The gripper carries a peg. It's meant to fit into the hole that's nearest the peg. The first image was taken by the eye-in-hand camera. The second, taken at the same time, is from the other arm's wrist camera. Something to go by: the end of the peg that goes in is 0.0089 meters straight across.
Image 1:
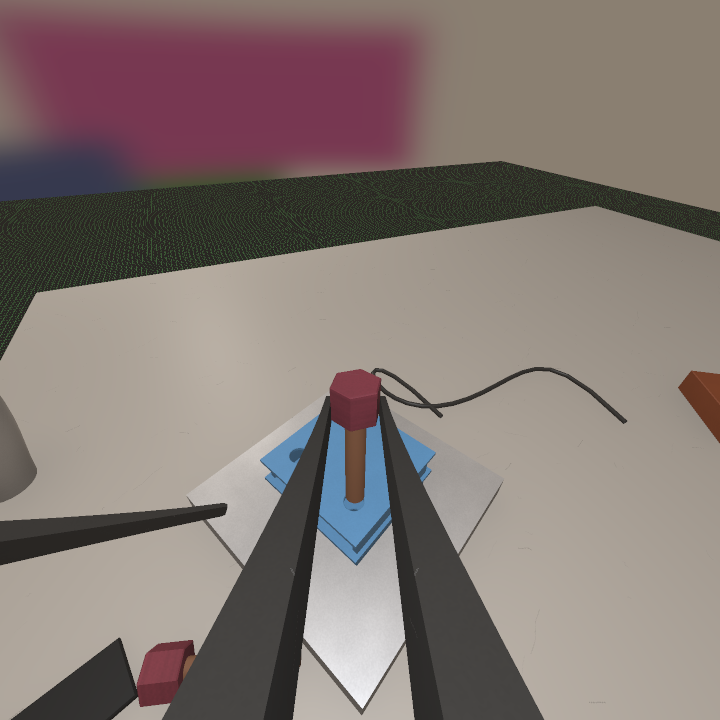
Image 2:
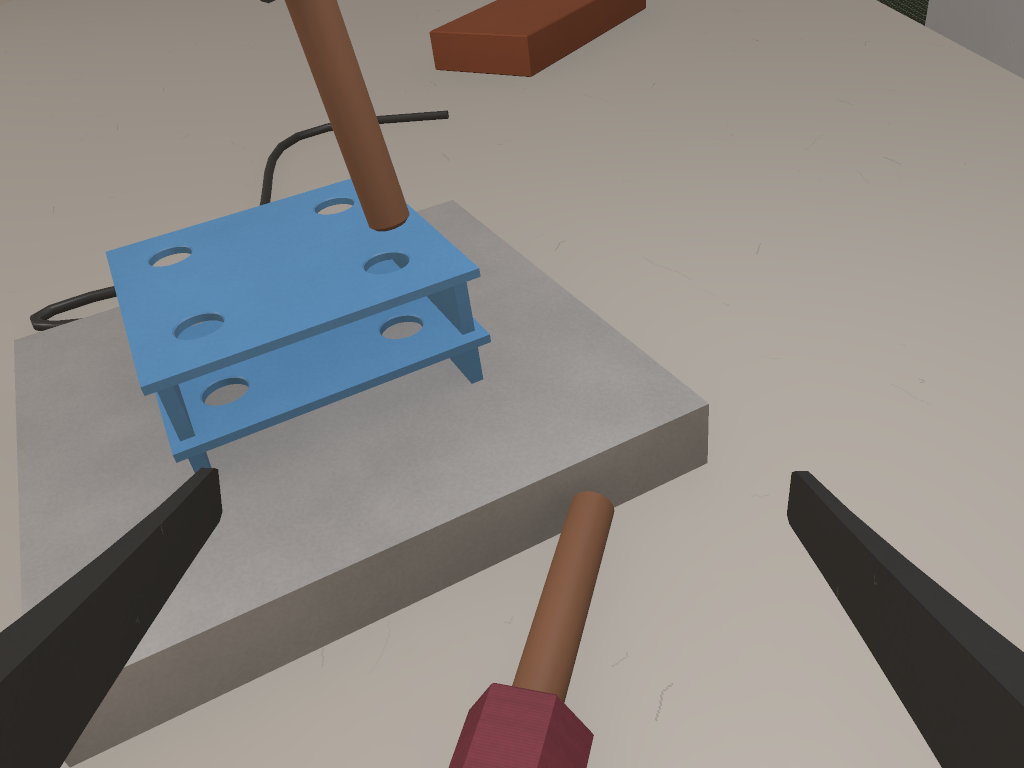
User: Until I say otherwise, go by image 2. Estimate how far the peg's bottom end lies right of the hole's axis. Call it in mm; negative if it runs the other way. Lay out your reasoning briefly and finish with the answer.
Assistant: Leading end at (390, 224), hole at (386, 262)
Gap along the axis ≈ 8.9 mm
Pushed straight in, it lands at (399, 262)
Its miss has a component of 12.7 px right
Scale that way ≈ 4.67 px/mm
Offset = 12.7 / 4.67 = 2.7 mm
=> +2.7
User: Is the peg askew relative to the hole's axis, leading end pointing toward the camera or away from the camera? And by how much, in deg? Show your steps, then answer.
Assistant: Leading end at (390, 224)
30 mm back along its center line: (339, 79)
If it were straight, that would be at (358, 78)
The difference has a component of 3.6 px away from the camera
At about 1.46 px/mm, that's 3.6 / 1.46 = 2.5 mm
Its rear end leans asin(2.5 / 30) = 5° that way, so its leading end points toward the camera
=> 5° toward
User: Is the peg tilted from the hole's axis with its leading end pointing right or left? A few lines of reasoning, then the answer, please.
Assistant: Leading end at (390, 224)
30 mm back along its center line: (339, 79)
If it were straight, that would be at (358, 78)
The difference has a component of 18.8 px left
At about 5.34 px/mm, that's 18.8 / 5.34 = 3.5 mm
Its rear end leans asin(3.5 / 30) = 7° that way, so its leading end points right
=> Right
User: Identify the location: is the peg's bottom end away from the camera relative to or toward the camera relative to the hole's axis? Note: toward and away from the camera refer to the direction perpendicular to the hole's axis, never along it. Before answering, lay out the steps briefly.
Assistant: Image 2: leading end at (390, 224), hole at (386, 262)
Image 1: leading end at (354, 496), hole at (353, 501)
Let g be the gap along the axis, d the offset away from image 2's camera, and s the offset to the right in image 2
s ≈ 2.7 mm
In image 2 it looks 7.4 mm out along the axis: 0.89 g + 0.45 d = 7.4
In image 1 it looks 0.5 mm across the axis (right is positive): 0.83 d + 0.55 s = 0.5
Solving: g = 8.9 mm, d = -1.2 mm
=> Toward
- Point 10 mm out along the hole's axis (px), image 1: (353, 489)
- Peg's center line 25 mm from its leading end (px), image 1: (355, 457)
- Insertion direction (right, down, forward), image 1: [-0.01, 0.78, 0.62]
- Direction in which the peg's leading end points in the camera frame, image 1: [-0.01, 0.86, 0.50]
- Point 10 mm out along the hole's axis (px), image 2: (376, 219)
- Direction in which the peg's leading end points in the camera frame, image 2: [0.25, 0.81, 0.53]
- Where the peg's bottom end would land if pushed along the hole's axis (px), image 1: (354, 506)
